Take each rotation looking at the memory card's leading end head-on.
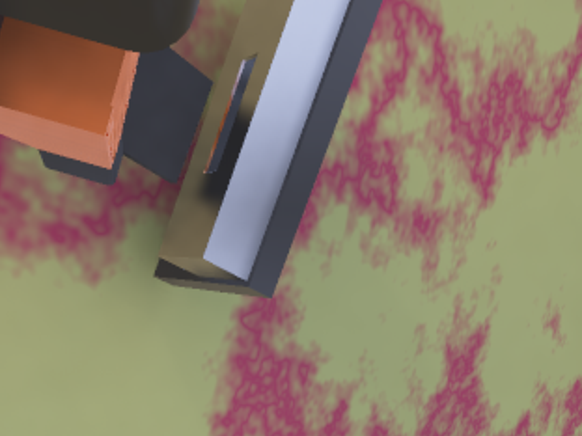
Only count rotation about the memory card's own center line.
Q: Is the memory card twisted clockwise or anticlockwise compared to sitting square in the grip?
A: Anticlockwise
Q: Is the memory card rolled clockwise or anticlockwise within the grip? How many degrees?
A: Anticlockwise, 9°
